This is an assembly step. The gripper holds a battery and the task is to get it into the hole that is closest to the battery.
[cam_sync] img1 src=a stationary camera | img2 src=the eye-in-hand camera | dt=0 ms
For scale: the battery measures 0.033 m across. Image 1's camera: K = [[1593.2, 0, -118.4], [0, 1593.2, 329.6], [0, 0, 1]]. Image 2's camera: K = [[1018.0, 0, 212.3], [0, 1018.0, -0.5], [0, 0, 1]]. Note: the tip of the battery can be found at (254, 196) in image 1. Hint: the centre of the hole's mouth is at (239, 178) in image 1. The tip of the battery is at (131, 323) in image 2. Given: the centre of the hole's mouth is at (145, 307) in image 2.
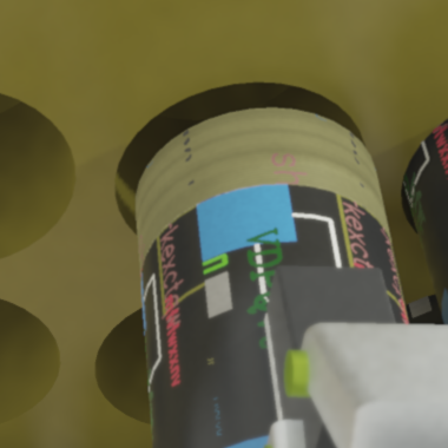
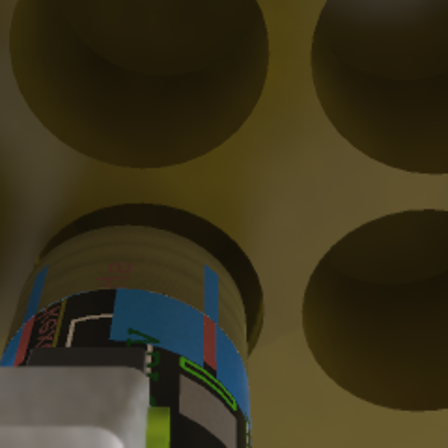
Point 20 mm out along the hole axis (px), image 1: (259, 281)
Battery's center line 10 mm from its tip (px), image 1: (261, 247)
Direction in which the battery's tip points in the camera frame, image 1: [0.05, -0.75, 0.66]
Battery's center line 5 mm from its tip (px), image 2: (128, 345)
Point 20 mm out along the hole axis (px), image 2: (129, 402)
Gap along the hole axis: 4 mm
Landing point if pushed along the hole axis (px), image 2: (134, 307)
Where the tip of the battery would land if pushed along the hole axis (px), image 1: (250, 177)
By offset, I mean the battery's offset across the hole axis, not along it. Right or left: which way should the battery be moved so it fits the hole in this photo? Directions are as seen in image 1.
left
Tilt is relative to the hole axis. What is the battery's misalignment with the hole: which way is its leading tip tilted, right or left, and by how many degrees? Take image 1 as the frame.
Right, 2 degrees
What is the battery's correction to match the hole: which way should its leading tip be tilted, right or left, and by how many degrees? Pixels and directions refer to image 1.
Left, 2 degrees
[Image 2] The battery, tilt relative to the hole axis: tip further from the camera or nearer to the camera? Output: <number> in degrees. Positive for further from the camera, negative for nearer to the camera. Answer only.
0
